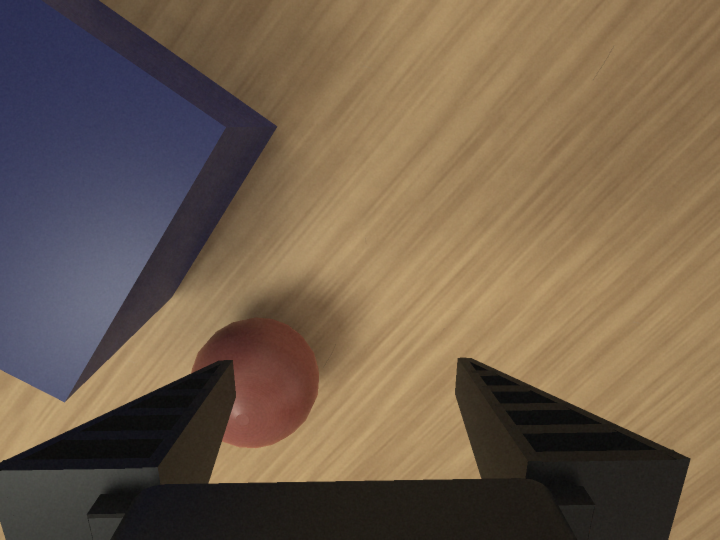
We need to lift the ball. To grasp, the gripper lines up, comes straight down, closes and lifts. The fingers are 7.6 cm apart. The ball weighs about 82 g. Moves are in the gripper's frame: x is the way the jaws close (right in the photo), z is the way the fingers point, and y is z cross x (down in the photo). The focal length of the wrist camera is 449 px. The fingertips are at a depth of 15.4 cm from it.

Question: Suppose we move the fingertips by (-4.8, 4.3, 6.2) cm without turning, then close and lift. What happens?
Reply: It's held firmly, and lifts cleanly.

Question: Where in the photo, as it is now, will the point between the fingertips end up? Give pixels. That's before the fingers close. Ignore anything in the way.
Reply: (251, 387)

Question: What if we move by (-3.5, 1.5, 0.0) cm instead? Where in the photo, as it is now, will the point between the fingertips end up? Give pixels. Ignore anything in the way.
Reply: (247, 416)

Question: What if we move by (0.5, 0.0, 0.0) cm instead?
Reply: (361, 377)

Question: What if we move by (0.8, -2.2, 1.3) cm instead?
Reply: (368, 302)

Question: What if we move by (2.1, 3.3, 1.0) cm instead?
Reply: (400, 437)

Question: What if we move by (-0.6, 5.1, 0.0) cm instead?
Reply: (329, 496)

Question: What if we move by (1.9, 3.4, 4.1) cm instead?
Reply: (388, 393)

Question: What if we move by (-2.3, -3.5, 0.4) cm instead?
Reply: (275, 275)

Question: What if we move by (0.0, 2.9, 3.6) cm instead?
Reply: (346, 390)
